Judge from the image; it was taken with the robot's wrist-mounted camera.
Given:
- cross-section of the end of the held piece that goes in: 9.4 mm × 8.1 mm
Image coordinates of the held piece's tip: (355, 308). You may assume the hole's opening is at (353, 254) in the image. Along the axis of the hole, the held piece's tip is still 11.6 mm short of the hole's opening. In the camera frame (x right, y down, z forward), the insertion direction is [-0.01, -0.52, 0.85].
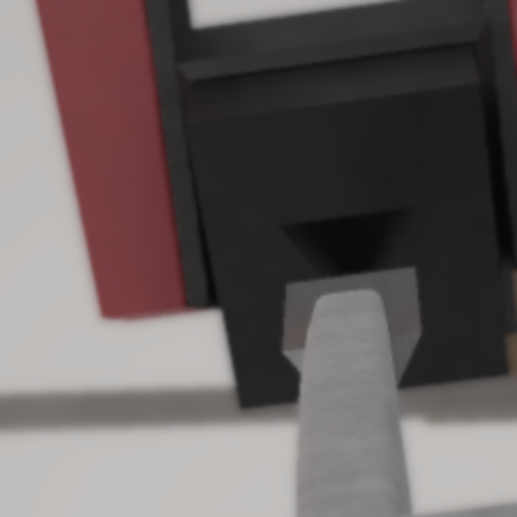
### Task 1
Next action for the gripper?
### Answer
It's lined up and straight, so guide it straight in.
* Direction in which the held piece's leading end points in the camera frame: [-0.02, -0.52, 0.85]
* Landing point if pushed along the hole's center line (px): (355, 251)
